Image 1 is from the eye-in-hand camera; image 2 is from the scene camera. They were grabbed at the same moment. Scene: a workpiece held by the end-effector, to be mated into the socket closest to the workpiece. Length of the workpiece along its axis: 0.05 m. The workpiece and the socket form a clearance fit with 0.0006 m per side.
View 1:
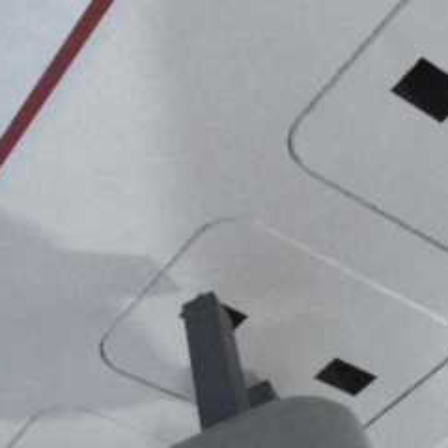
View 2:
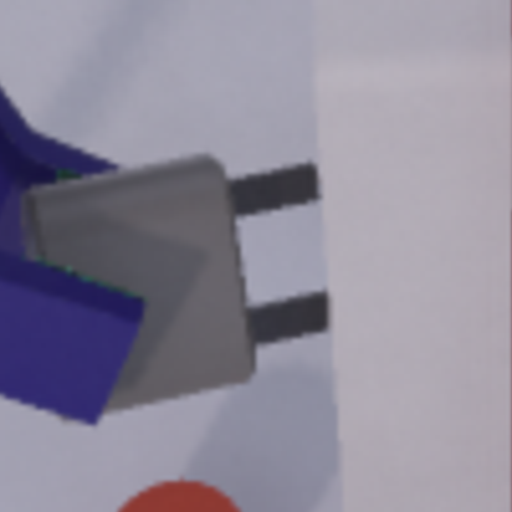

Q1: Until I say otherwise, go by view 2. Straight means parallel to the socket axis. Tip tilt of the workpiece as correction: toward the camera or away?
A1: As correction, the tip should be tilted 11° toward the camera.

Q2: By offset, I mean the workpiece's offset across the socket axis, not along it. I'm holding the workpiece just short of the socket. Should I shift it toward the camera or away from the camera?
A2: I should shift it toward the camera.

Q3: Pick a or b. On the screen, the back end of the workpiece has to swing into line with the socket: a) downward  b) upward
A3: b

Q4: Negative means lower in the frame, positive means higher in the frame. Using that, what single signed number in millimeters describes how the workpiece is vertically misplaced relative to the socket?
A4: +5 mm

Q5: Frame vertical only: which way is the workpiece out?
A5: Toward the top

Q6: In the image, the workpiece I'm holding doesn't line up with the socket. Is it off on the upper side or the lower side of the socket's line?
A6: upper
